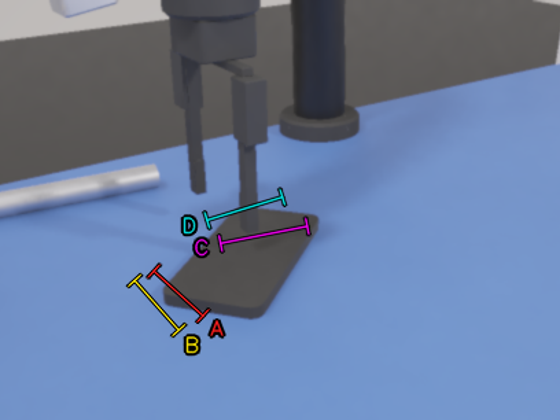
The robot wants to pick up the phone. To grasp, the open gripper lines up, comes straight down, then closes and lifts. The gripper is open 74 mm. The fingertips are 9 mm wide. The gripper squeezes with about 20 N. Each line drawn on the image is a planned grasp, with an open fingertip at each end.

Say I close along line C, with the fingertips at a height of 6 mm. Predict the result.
A finger hits the phone on the way in.
